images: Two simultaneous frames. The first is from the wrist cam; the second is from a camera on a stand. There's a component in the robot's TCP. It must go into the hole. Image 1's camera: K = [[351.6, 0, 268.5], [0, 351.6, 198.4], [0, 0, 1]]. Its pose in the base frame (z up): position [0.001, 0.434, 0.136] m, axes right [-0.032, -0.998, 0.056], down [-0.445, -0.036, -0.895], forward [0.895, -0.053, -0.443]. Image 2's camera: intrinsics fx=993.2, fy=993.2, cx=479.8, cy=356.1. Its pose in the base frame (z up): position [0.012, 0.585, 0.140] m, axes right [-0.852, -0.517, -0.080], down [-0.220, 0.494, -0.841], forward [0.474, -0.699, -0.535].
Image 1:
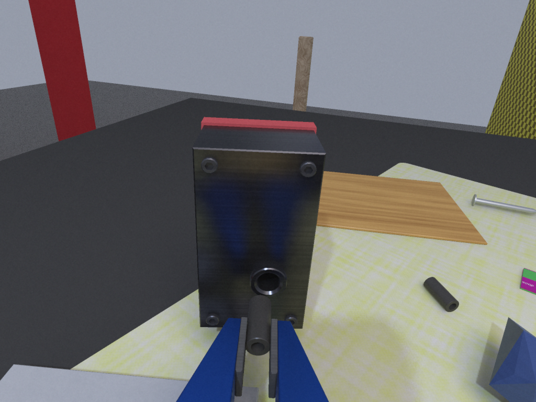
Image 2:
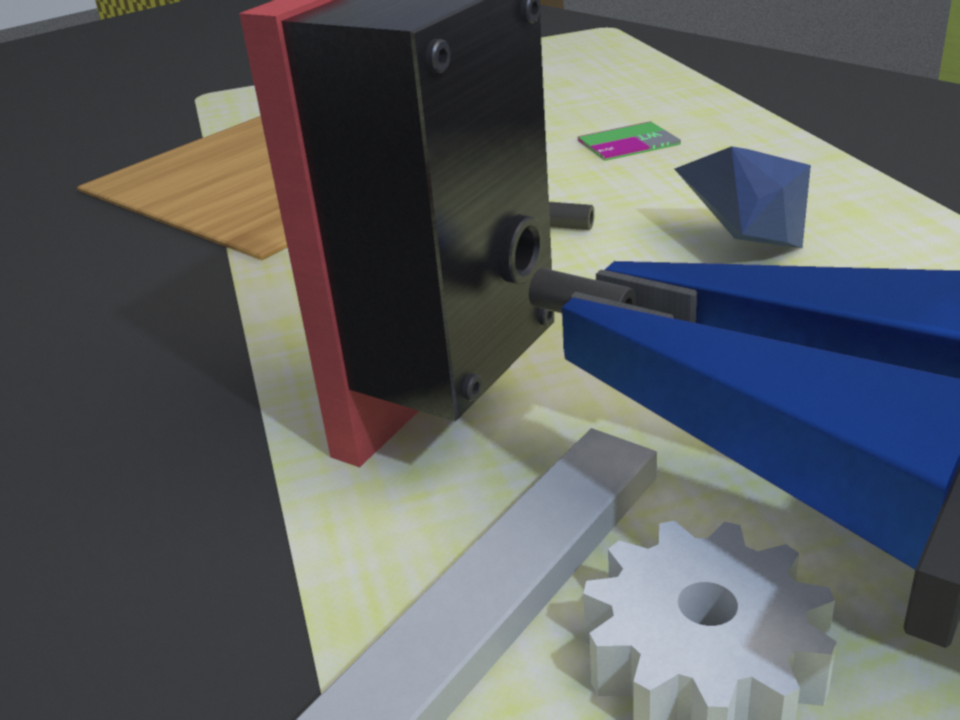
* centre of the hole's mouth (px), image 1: (268, 283)
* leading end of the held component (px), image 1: (260, 303)
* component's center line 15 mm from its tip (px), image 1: (258, 334)
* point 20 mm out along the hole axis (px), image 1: (270, 323)
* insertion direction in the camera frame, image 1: [-0.03, -0.44, 0.90]
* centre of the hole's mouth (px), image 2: (527, 250)
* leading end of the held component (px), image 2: (539, 287)
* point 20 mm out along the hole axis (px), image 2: (616, 268)
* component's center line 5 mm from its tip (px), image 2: (560, 292)
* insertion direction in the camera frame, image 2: [-0.85, -0.22, 0.47]
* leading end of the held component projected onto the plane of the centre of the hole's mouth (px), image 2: (522, 283)
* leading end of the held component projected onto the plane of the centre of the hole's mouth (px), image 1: (260, 296)

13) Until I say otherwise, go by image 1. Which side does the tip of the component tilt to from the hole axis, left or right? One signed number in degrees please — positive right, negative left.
2.8

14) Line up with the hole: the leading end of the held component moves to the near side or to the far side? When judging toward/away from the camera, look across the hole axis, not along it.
near side

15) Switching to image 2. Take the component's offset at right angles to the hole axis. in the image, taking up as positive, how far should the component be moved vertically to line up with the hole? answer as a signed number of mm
+6.9 mm

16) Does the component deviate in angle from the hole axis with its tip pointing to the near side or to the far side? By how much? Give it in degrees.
2.5° to the far side

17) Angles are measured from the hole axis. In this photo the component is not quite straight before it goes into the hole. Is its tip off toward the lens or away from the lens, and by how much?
Away from the lens, 2.5°
